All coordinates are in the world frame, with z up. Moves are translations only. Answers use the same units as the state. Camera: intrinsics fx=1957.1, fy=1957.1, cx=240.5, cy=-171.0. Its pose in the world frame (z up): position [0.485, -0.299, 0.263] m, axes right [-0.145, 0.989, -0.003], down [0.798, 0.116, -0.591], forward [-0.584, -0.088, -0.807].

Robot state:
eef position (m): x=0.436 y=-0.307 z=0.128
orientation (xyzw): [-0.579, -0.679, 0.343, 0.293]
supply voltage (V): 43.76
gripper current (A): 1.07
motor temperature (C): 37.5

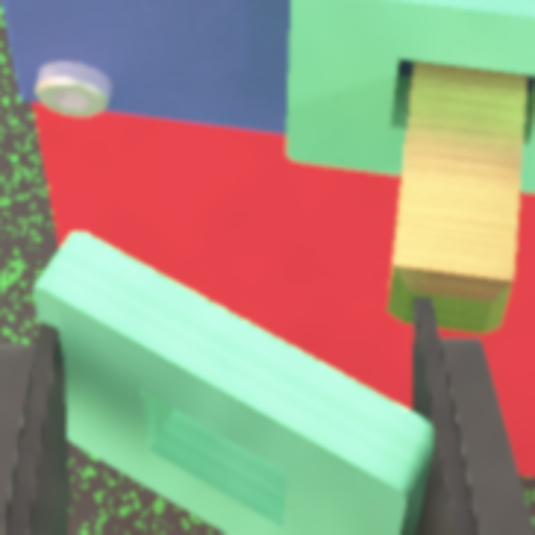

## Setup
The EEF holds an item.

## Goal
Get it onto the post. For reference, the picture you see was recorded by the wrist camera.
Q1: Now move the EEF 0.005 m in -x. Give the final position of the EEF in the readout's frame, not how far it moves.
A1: x=0.431 y=-0.307 z=0.128

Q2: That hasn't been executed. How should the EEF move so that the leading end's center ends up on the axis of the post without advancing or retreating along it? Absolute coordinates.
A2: x=0.436 y=-0.294 z=0.128

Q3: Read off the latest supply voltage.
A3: 43.76 V
